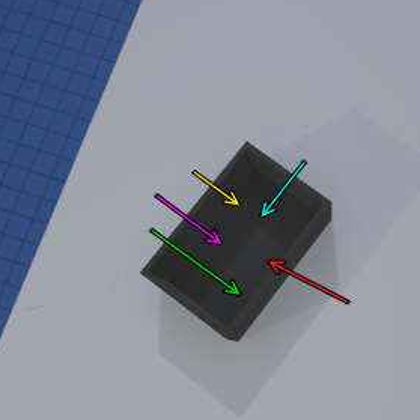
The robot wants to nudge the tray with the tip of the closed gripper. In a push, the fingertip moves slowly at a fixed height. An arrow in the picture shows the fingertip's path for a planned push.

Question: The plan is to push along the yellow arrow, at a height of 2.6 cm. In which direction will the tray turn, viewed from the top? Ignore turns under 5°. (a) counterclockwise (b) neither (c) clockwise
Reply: c
